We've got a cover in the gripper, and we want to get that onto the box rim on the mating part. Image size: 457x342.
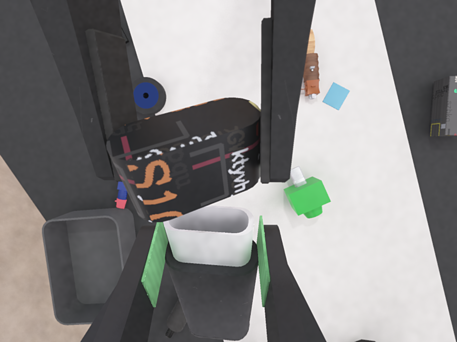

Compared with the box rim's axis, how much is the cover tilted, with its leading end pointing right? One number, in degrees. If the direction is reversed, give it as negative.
+4
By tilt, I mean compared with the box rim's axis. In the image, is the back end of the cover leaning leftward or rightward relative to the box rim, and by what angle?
Leftward, 4°
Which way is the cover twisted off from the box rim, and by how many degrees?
Counterclockwise, 29°
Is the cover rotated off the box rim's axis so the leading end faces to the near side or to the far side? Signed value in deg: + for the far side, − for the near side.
-2
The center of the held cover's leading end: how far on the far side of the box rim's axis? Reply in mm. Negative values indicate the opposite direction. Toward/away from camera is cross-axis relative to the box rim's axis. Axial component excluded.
-3.1
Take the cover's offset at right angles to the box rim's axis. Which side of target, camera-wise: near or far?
Near.
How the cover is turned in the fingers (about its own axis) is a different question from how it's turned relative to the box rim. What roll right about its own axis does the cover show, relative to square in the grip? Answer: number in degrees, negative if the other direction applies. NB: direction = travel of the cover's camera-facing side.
+30
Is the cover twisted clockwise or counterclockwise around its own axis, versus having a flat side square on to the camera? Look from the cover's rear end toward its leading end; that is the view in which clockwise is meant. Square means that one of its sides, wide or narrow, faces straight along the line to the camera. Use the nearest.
counterclockwise
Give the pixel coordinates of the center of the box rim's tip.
(208, 218)
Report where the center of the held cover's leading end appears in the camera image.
(200, 186)
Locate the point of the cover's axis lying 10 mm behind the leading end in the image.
(193, 154)
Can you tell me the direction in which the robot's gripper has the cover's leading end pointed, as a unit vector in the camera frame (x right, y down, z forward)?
[0.07, 0.75, 0.66]
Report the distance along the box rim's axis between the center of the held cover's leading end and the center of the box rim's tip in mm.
17.9 mm
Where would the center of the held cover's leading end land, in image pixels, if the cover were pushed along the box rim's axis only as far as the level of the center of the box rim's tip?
(205, 227)
